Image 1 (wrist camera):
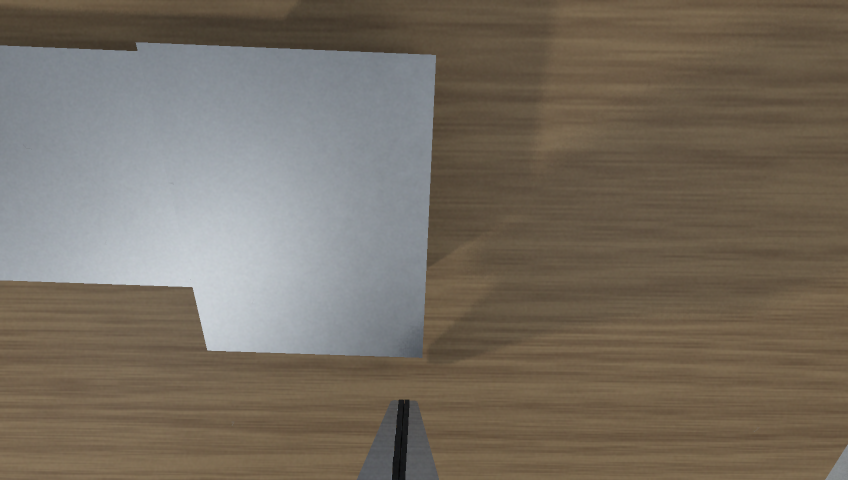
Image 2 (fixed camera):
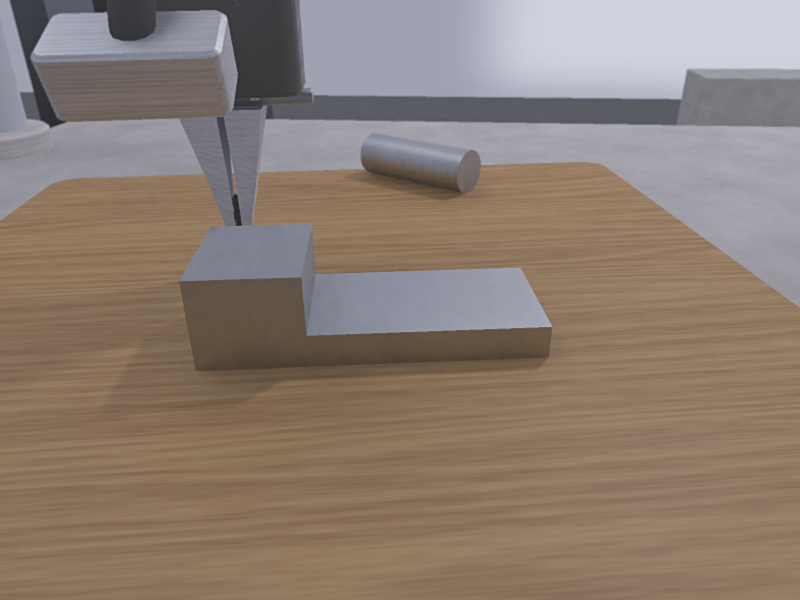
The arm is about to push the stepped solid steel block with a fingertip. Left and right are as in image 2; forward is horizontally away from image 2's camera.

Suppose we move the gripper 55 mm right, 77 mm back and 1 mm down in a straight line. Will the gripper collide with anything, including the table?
Yes.
